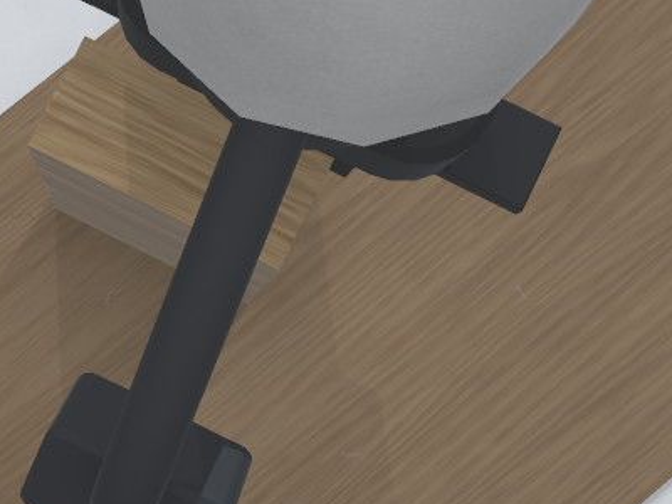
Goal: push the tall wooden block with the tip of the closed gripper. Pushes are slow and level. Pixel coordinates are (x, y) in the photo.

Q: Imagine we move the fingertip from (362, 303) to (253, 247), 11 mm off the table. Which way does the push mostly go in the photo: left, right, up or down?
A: left

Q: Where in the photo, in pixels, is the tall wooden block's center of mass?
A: (176, 186)

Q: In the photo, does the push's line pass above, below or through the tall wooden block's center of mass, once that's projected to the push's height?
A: Through it

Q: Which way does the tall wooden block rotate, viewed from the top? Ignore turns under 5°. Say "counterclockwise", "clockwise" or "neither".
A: neither
